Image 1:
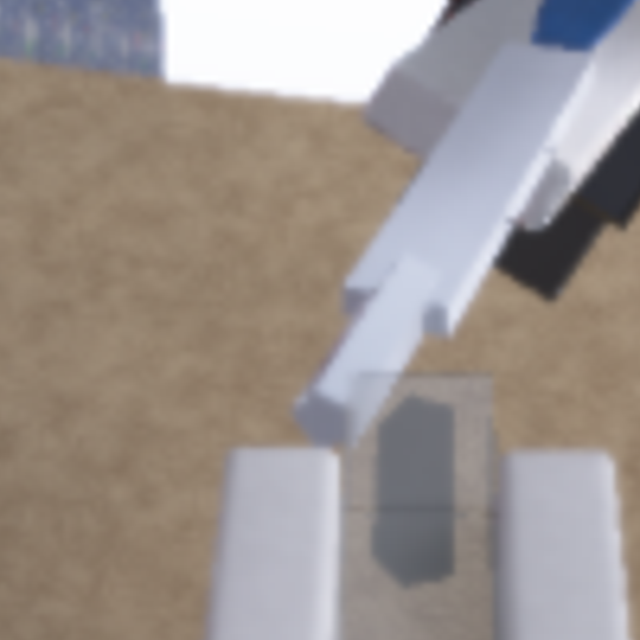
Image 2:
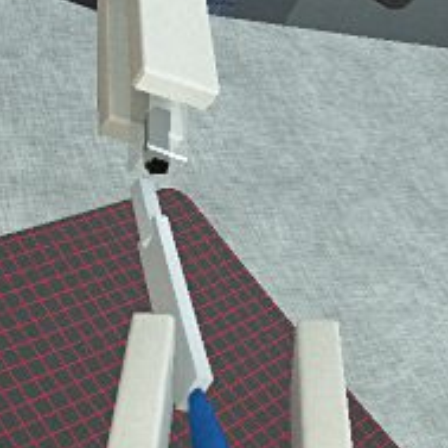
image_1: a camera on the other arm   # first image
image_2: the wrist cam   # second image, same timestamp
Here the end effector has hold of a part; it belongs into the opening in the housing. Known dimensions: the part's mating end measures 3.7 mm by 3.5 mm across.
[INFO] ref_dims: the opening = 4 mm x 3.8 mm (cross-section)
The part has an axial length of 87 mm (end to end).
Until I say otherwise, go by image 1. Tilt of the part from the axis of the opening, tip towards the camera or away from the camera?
Away
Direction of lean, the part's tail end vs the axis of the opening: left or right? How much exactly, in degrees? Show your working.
Tip at (325, 421)
50 mm back along its center line: (581, 9)
If it were straight, that would be at (358, 18)
The difference has a component of 221.1 px right
At about 14.79 px/mm, that's 221.1 / 14.79 = 14.9 mm
Its tail end leans asin(14.9 / 50) = 17° that way, so its tip points left
So: Right, 17°
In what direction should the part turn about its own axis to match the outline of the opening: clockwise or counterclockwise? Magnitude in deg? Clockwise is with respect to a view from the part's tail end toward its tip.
Clockwise, 2°
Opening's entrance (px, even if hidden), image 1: (419, 426)
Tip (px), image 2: (141, 186)
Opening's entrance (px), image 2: (157, 166)
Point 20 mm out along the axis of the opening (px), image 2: (154, 278)
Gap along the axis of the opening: 0.6 mm
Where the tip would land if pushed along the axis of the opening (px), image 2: (141, 183)
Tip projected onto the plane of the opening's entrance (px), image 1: (325, 428)
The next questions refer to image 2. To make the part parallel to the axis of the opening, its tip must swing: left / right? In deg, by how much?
Right, 9°
